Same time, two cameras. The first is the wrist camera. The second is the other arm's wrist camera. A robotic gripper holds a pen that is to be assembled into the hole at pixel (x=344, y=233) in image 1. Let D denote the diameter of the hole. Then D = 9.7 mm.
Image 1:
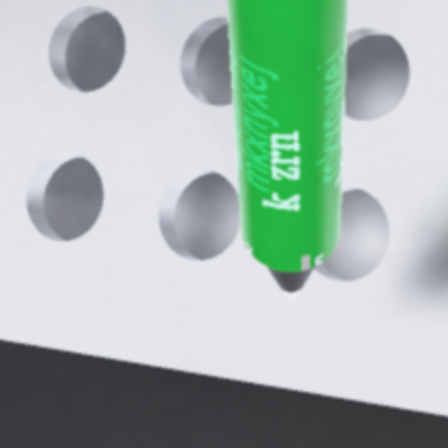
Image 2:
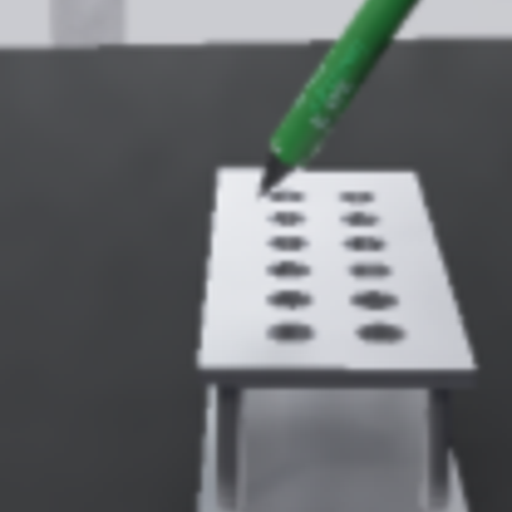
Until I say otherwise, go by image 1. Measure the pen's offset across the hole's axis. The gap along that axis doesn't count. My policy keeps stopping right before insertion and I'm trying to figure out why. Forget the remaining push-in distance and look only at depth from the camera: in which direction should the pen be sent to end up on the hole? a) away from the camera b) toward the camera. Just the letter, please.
a

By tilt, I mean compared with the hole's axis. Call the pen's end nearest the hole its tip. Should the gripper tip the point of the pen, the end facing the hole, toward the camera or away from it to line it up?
Toward the camera

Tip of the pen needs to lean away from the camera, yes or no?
No

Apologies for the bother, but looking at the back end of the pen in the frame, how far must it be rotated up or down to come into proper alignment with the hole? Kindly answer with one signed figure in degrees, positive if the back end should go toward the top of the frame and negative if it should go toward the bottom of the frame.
-29°

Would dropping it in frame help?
No

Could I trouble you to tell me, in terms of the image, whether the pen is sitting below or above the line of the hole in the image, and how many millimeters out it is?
Below, 6.6 mm
